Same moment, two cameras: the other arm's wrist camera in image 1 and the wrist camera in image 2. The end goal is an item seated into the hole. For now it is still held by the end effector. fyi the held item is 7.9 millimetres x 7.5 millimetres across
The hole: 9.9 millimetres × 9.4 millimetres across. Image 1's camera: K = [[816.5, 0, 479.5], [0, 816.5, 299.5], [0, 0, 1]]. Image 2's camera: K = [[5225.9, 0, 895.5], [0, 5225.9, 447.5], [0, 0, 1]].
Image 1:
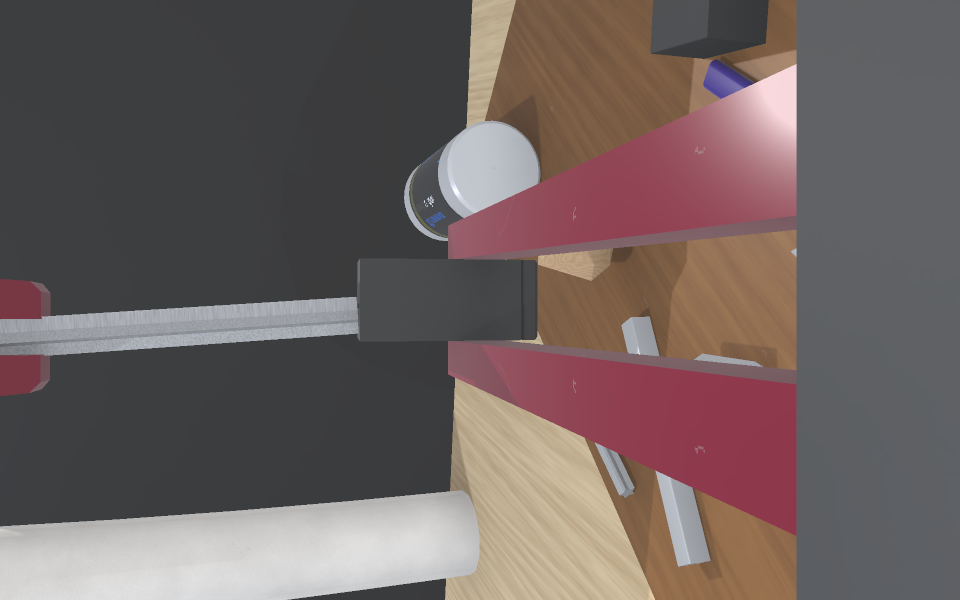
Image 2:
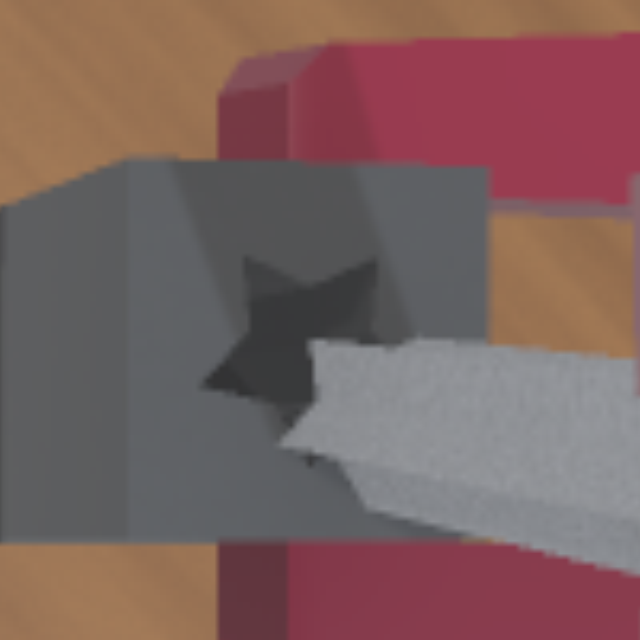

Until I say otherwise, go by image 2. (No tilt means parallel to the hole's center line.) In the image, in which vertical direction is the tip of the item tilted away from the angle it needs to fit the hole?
Up

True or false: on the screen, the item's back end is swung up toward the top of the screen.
False

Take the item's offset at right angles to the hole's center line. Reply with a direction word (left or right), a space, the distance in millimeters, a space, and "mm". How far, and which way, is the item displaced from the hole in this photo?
right 2 mm

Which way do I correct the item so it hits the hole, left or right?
left

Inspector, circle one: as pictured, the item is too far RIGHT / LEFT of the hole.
Right

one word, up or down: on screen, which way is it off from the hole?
down

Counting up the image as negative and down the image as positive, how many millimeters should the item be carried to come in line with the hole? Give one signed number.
-3 mm
